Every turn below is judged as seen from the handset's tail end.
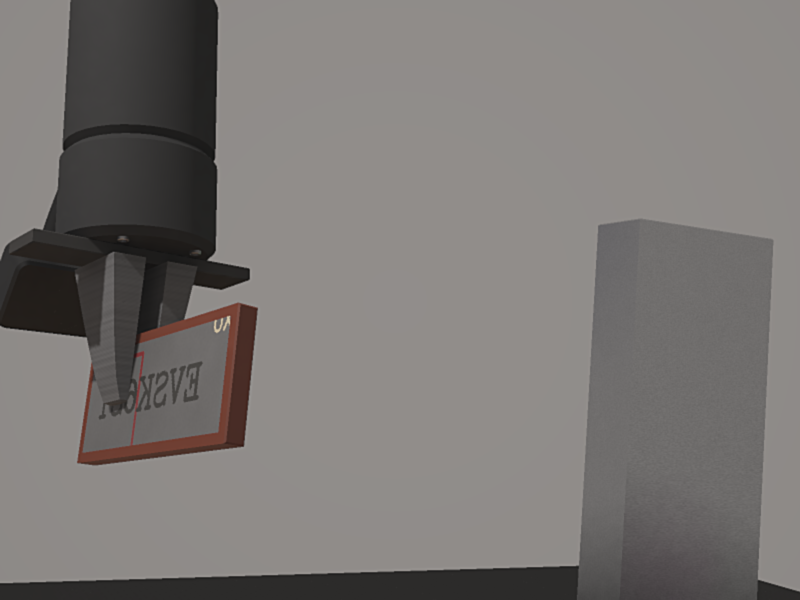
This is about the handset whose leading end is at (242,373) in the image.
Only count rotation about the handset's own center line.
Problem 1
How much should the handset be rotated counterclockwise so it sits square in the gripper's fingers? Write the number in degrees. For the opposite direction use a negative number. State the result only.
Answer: -5

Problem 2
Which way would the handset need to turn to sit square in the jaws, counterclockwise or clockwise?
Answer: clockwise
